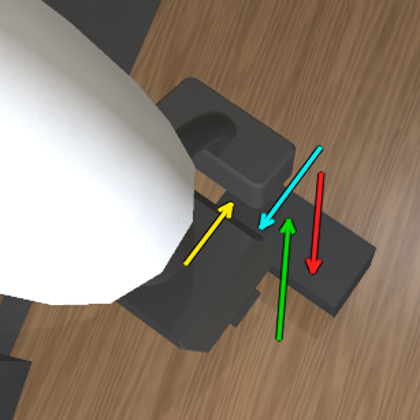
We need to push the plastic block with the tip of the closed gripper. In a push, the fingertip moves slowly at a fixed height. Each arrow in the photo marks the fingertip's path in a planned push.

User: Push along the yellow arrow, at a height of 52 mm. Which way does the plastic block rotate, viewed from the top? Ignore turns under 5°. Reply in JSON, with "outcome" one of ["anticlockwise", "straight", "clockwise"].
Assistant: {"outcome": "clockwise"}

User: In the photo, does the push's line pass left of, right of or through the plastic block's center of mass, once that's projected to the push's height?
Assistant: Left of it

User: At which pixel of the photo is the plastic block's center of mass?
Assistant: (293, 244)

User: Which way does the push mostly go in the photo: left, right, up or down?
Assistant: up

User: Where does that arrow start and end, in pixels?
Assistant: From (185, 263) to (231, 204)
